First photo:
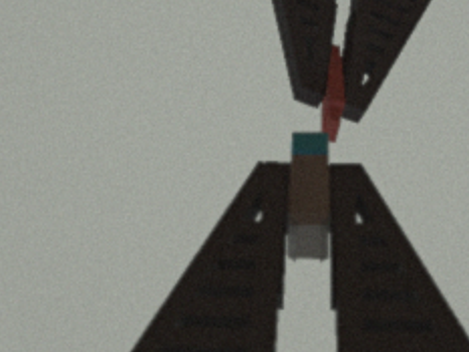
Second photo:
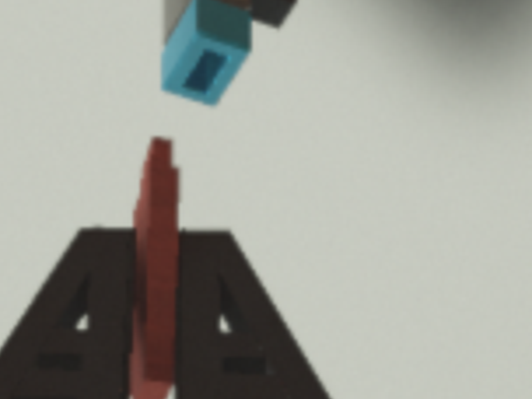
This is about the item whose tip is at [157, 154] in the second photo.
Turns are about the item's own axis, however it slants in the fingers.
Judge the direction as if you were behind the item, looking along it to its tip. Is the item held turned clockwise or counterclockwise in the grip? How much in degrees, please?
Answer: 11° clockwise
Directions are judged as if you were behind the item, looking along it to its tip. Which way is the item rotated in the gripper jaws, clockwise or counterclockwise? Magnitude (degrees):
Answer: 11° clockwise
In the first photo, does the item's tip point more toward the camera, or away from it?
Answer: Toward
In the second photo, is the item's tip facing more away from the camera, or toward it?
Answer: Away
